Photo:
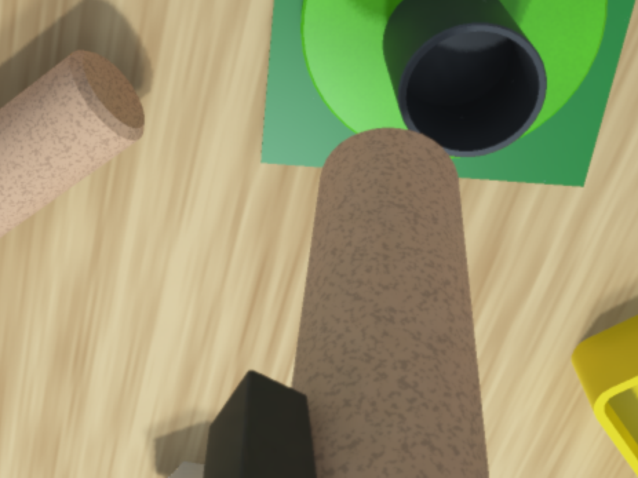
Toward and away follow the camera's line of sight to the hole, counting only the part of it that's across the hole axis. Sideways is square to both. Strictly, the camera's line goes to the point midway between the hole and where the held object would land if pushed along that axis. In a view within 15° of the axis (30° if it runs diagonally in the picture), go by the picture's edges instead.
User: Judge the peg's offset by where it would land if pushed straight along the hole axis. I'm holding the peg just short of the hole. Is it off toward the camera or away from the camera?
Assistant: It's off away from the camera.

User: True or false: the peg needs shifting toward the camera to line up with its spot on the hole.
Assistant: True

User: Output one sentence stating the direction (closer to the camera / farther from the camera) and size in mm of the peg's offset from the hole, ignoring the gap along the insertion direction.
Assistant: The peg is 3 mm farther from the camera.

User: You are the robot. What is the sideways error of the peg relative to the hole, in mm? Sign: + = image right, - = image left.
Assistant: -20 mm

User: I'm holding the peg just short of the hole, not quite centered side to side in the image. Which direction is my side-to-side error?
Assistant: Leftward.

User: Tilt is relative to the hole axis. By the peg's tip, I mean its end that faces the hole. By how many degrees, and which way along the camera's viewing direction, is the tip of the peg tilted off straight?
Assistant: 2° toward the camera

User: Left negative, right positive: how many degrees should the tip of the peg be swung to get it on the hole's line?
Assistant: -8°

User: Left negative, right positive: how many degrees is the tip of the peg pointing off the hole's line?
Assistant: 8°
